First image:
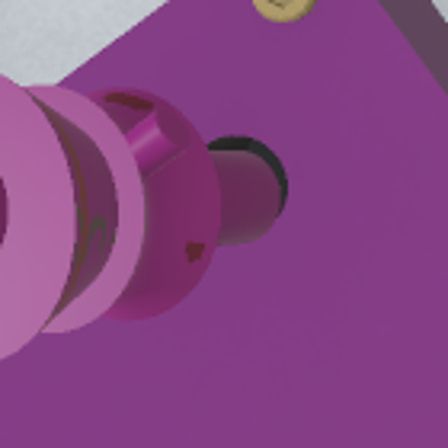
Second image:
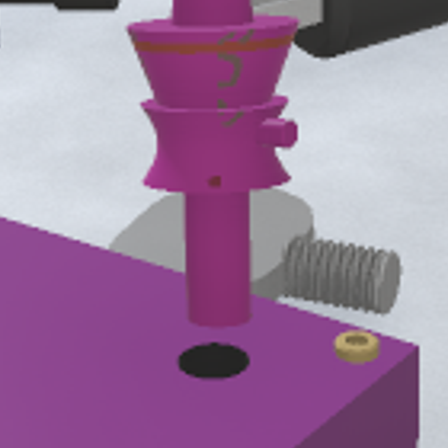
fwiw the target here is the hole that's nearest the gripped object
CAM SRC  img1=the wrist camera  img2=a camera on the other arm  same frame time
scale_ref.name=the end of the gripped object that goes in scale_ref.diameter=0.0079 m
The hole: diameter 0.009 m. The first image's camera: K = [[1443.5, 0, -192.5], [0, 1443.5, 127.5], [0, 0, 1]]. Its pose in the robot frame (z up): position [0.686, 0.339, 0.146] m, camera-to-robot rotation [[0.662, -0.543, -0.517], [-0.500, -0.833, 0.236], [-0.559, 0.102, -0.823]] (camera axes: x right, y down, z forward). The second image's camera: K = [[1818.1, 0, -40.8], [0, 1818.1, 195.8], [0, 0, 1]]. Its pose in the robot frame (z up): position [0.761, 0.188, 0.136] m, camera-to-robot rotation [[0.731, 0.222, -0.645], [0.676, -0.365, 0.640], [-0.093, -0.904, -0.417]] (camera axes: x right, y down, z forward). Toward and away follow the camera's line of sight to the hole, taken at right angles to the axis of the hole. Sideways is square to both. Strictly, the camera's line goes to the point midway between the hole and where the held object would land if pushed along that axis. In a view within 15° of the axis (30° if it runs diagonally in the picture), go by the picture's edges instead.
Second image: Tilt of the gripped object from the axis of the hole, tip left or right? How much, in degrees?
left, 1°
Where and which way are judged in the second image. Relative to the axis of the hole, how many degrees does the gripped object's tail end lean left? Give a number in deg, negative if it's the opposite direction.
-1
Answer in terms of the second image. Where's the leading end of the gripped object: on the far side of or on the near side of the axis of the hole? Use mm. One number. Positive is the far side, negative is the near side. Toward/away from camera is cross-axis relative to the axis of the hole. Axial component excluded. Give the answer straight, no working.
-2.3
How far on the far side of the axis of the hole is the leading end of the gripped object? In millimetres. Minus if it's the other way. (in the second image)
-2.3
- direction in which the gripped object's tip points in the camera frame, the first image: [0.74, 0.00, 0.68]
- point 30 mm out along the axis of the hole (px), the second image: (204,139)
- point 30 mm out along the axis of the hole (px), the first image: (105,241)
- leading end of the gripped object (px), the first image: (239,196)
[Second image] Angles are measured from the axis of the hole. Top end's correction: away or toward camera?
toward
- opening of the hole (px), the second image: (213,361)
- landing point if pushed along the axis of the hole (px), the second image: (221,370)
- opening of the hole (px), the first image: (236,185)
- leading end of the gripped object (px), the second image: (219,319)
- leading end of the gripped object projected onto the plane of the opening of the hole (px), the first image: (265,185)
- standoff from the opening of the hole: 7.1 mm
